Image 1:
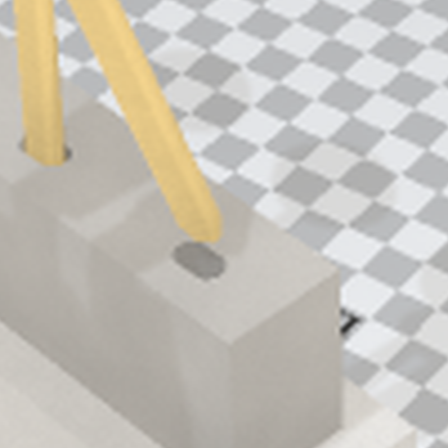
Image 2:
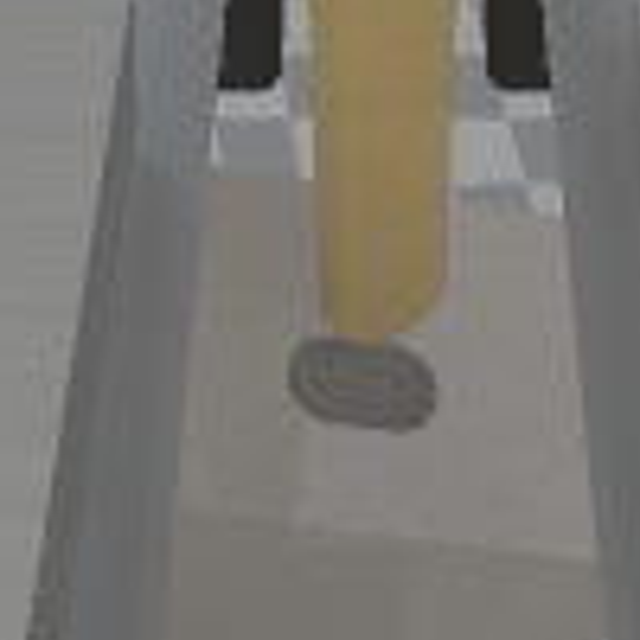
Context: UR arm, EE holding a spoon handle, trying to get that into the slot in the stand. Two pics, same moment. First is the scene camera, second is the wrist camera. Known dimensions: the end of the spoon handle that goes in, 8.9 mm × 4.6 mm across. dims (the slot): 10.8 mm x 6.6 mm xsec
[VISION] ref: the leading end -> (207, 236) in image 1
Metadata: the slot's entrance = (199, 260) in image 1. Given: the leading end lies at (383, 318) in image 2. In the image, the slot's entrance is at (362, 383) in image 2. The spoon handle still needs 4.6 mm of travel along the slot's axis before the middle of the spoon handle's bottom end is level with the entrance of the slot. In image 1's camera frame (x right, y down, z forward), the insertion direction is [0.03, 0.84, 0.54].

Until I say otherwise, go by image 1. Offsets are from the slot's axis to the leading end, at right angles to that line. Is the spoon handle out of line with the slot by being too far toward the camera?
No
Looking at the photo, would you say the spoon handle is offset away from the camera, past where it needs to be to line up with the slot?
Yes
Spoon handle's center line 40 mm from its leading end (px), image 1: (124, 63)
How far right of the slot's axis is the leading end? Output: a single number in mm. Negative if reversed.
1.6
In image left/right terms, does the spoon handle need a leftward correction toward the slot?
Yes
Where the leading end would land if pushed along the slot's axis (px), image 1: (208, 256)
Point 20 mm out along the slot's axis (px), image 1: (195, 171)
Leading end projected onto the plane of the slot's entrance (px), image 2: (368, 360)
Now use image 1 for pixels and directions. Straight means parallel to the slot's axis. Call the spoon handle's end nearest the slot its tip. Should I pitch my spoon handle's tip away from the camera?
Yes.
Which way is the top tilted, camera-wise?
Away from the camera.
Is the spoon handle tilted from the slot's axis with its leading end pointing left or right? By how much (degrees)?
Right, 18°
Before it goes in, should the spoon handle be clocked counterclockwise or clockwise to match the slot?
clockwise
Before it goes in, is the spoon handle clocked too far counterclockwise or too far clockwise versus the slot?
counterclockwise
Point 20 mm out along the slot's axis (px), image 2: (431, 189)
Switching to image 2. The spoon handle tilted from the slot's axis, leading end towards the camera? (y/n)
No
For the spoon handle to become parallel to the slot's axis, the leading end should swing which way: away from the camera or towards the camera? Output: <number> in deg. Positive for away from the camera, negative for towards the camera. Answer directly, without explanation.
-17
